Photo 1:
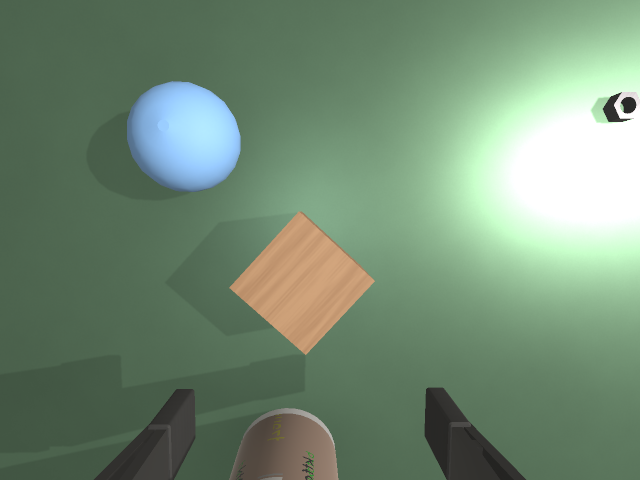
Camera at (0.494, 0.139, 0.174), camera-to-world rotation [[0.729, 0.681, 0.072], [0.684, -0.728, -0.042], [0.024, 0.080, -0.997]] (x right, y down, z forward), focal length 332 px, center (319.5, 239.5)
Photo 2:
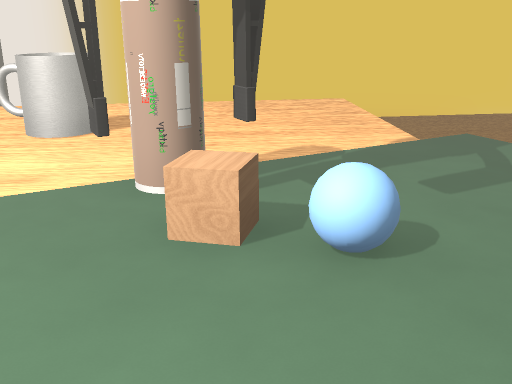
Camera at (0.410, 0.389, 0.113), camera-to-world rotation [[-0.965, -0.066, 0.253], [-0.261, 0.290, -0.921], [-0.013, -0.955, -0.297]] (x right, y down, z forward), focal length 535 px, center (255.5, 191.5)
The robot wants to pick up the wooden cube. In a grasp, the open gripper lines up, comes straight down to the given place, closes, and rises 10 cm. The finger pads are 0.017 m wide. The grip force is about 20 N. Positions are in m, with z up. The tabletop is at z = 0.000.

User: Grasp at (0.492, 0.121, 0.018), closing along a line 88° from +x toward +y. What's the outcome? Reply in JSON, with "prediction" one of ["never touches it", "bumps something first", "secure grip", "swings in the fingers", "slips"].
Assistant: {"prediction": "secure grip"}

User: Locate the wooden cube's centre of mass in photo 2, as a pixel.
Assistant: (214, 195)
